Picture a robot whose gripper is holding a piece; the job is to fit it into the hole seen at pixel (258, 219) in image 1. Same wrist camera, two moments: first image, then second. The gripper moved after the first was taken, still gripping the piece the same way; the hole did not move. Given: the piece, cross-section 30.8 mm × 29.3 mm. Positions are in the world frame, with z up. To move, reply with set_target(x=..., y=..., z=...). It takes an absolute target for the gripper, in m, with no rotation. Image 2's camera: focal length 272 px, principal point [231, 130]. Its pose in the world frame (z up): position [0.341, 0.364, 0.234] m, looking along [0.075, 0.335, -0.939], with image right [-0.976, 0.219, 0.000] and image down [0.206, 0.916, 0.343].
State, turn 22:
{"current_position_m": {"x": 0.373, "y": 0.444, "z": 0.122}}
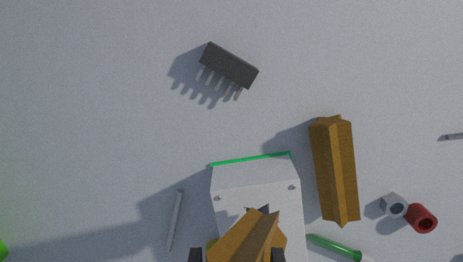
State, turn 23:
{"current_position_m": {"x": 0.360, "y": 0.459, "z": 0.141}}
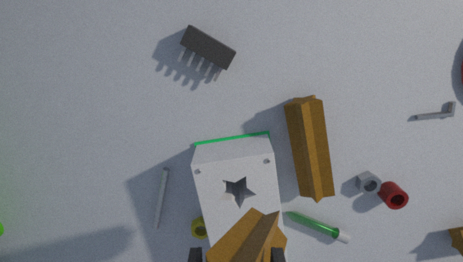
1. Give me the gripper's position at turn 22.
{"x": 0.373, "y": 0.444, "z": 0.122}
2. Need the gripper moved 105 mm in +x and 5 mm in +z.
set_target(x=0.465, y=0.459, z=0.146)
